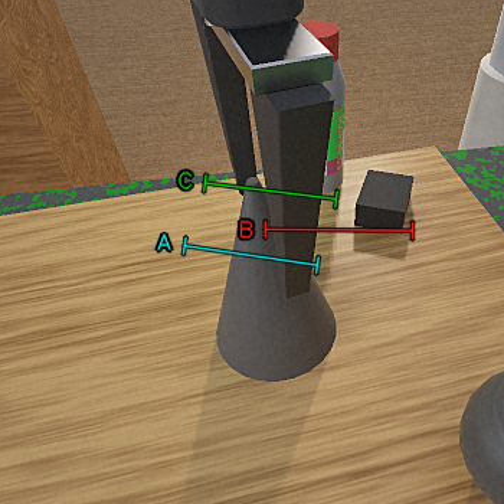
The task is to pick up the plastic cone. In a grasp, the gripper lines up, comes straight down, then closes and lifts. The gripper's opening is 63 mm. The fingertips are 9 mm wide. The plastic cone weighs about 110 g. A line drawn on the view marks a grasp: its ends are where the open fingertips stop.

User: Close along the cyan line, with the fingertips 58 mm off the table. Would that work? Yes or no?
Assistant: Yes
